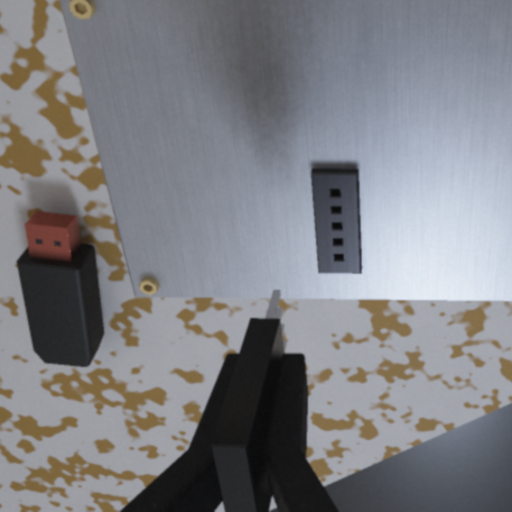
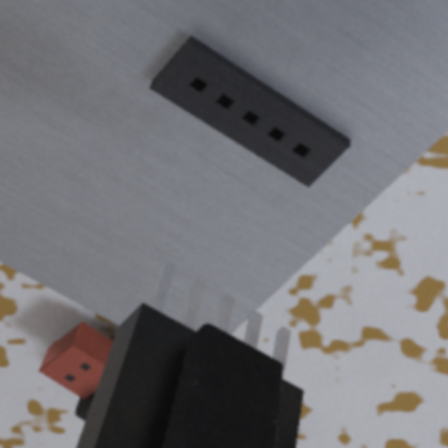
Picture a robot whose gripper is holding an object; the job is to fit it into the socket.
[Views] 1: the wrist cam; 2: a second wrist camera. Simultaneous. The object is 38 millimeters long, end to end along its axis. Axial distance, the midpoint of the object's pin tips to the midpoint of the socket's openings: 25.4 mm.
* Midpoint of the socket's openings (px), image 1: [337, 226]
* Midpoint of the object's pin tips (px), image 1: [281, 326]
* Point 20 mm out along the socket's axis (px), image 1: [328, 282]
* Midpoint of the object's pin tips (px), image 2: [227, 299]
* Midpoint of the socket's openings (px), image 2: [250, 119]
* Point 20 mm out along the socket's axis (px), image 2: [229, 204]
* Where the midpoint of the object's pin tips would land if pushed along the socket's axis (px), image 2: [253, 182]
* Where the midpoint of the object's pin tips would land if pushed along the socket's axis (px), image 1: [298, 250]
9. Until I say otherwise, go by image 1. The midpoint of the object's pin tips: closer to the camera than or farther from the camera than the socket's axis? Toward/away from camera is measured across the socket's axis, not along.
Farther
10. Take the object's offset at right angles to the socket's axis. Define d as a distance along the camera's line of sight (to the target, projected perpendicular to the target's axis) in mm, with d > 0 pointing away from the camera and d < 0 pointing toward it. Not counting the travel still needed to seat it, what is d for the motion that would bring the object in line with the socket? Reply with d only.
-10
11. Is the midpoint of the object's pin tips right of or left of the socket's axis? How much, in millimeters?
Left, 9 mm
